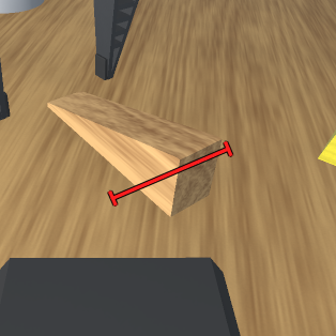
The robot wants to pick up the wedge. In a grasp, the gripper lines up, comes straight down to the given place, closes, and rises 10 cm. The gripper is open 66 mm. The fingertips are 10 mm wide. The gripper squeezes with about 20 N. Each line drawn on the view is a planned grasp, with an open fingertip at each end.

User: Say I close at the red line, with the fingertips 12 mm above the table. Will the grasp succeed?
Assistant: Yes
